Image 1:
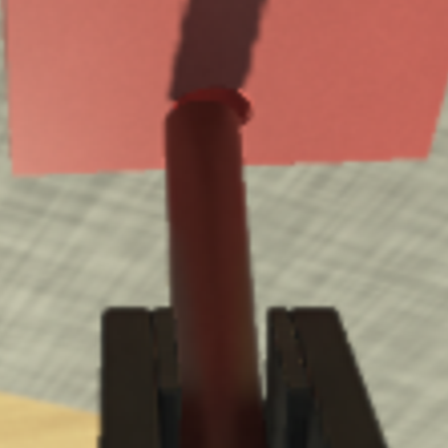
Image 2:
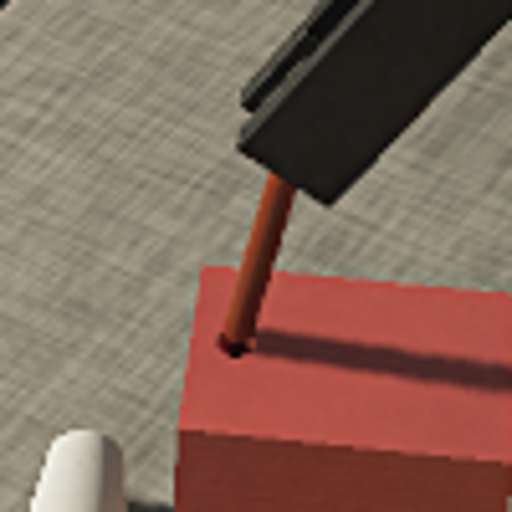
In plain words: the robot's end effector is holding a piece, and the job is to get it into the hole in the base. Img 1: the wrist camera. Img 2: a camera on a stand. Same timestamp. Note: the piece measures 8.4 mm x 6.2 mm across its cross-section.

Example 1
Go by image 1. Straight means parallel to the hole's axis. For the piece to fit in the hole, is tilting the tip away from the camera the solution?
No
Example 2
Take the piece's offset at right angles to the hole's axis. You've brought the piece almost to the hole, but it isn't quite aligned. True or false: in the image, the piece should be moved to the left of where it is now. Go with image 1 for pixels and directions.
False
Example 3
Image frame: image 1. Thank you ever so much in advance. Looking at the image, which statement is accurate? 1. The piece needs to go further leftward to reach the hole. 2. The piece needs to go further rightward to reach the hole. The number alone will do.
2
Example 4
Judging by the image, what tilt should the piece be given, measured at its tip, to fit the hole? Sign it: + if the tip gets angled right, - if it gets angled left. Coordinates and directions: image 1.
-3.2°
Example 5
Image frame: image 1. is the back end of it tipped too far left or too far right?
left
